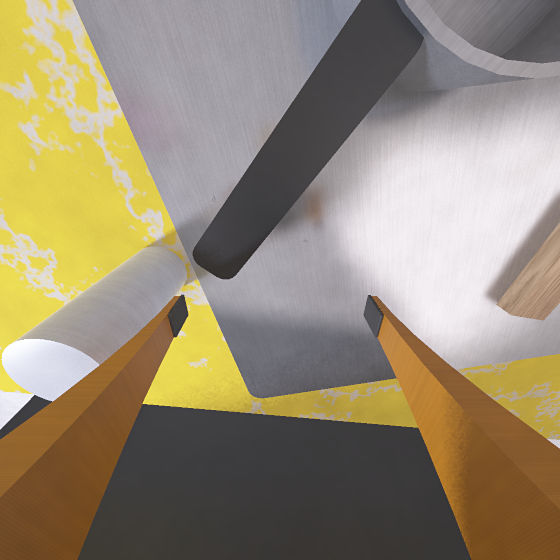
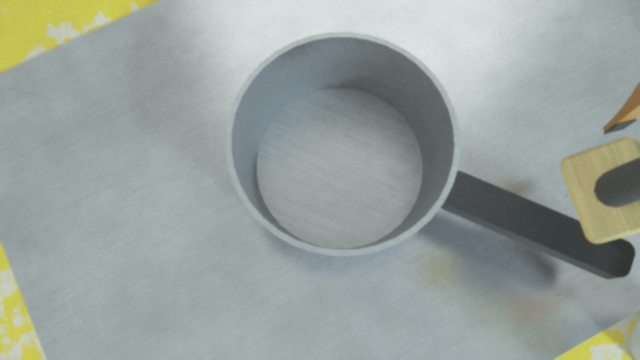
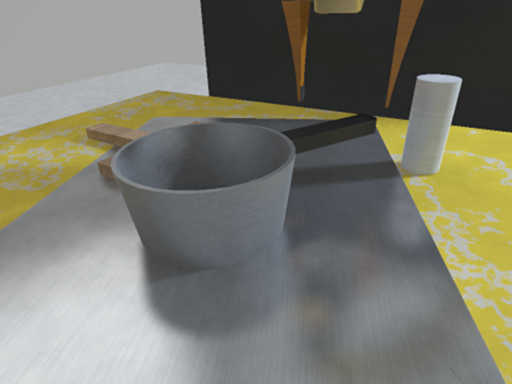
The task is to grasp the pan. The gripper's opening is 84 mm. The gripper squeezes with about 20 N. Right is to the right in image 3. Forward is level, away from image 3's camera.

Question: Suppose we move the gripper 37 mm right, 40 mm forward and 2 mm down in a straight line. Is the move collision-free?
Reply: Yes
